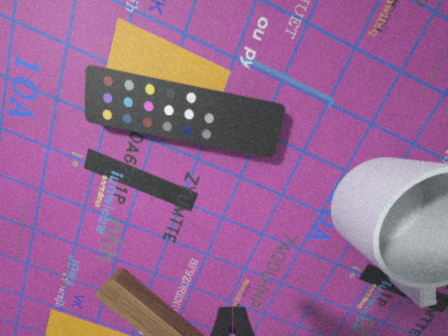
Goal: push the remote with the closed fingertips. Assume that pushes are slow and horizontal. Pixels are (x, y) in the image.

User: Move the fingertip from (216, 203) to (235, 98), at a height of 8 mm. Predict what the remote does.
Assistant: It slides, and turns counterclockwise by about 30° (seen from above).
